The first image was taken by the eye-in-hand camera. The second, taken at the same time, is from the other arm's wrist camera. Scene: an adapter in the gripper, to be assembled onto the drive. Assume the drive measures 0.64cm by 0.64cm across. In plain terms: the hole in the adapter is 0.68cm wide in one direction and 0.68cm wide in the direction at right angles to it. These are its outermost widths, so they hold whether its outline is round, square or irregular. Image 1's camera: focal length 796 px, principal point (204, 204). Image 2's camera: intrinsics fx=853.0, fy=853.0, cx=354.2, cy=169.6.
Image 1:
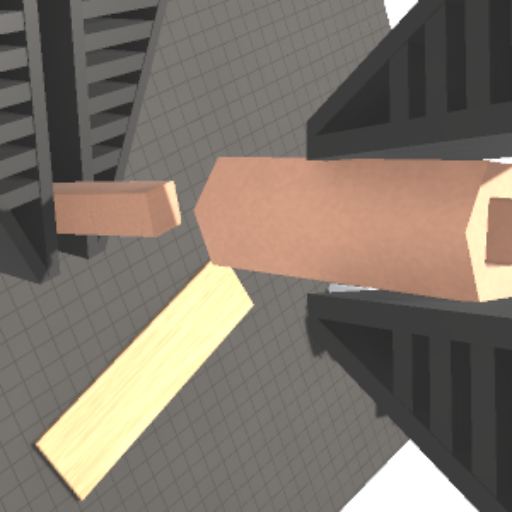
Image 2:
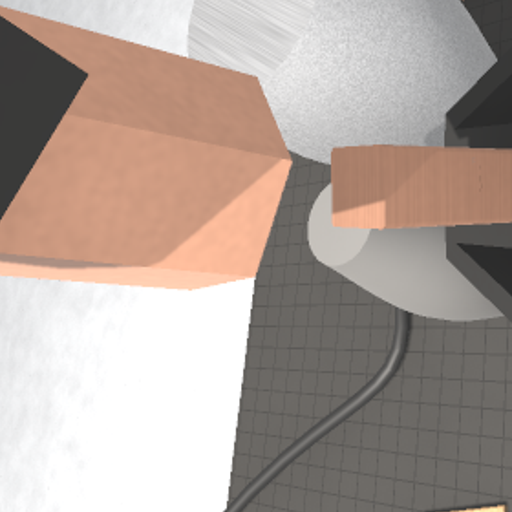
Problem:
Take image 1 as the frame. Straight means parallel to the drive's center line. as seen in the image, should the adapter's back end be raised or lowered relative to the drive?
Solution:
it should be raised.

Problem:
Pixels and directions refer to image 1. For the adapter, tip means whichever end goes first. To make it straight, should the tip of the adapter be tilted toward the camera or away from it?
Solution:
The tip should be tilted 8° toward the camera.

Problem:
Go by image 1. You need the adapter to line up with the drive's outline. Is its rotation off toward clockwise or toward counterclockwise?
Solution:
It's off toward clockwise.
